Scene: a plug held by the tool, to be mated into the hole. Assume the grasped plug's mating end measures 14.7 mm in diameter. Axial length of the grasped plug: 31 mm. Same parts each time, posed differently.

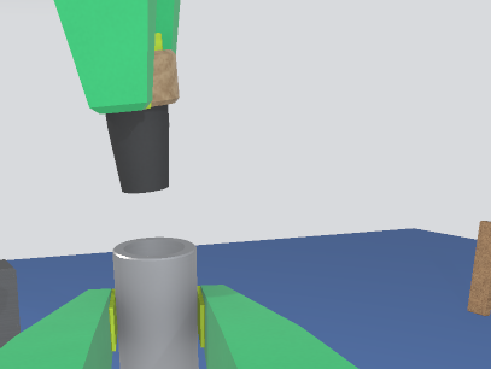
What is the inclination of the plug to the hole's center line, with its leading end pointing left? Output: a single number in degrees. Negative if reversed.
-3.8
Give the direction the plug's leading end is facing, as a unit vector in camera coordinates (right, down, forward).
[0.10, 0.92, 0.37]

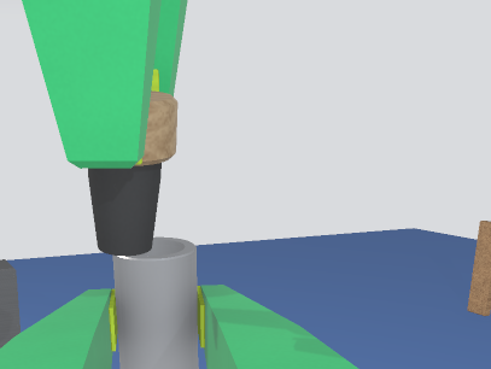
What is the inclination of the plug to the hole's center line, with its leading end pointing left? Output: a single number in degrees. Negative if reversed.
3.1
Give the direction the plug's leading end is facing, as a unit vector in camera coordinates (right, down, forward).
[-0.03, 0.89, 0.46]

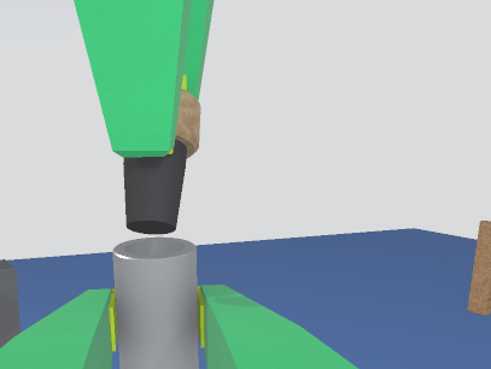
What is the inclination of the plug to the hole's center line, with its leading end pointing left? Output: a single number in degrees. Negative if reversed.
5.3
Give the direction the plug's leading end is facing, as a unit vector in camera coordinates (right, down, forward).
[-0.05, 0.99, -0.12]

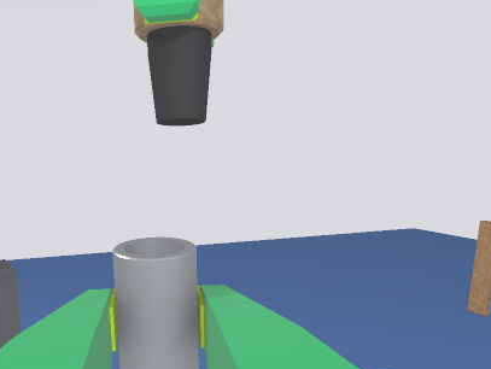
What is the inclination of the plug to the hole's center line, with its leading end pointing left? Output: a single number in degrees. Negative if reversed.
0.3
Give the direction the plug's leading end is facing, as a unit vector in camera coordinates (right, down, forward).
[0.03, 0.99, 0.16]
